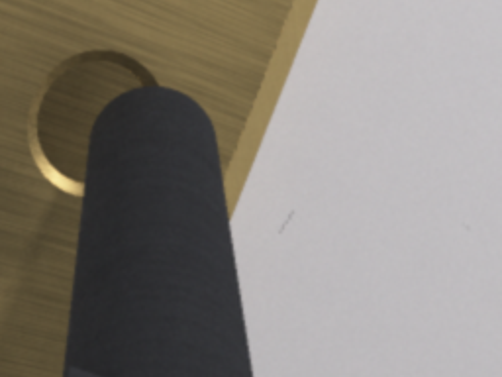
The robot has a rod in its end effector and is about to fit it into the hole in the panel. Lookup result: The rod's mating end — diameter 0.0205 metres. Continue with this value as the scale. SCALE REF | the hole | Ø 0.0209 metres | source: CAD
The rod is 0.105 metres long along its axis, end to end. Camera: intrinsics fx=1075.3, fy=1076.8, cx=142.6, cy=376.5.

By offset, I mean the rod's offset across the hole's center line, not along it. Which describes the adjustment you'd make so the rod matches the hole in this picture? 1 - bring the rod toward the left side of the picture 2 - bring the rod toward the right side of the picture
1
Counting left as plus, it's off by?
-5.1 mm
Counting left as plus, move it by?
5.1 mm
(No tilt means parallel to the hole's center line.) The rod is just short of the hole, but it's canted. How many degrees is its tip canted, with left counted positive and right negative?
-19°
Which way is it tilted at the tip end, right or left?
right
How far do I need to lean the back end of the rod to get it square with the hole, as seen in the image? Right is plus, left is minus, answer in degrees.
19°
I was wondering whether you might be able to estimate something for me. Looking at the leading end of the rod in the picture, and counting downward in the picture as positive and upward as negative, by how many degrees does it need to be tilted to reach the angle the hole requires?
+8°
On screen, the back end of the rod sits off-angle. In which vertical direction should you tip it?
Up
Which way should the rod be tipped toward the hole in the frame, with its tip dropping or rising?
dropping
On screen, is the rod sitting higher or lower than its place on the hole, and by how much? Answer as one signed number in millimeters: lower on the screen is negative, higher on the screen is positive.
-1.1 mm
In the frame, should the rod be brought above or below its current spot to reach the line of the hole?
Above
